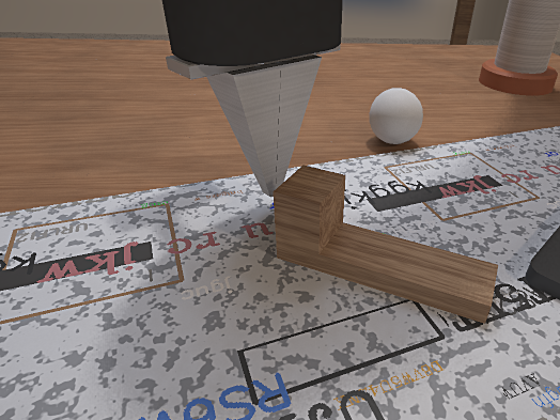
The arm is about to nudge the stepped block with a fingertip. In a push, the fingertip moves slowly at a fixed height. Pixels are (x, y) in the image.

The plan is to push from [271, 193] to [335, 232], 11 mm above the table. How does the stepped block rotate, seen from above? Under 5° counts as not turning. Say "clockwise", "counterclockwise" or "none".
none
